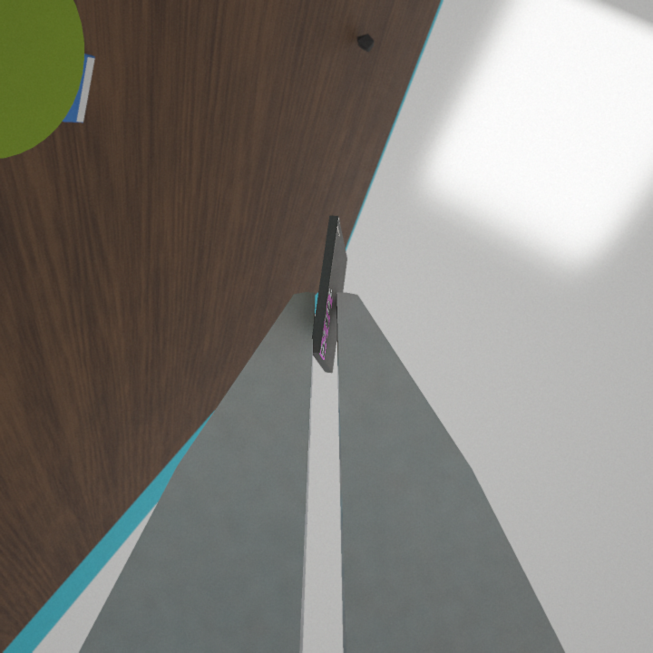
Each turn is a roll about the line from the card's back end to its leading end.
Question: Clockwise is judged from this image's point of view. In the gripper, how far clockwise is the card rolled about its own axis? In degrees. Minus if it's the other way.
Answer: -7
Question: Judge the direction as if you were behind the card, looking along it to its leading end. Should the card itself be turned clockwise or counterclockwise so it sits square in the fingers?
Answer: Clockwise
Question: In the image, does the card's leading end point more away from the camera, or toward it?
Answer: Away
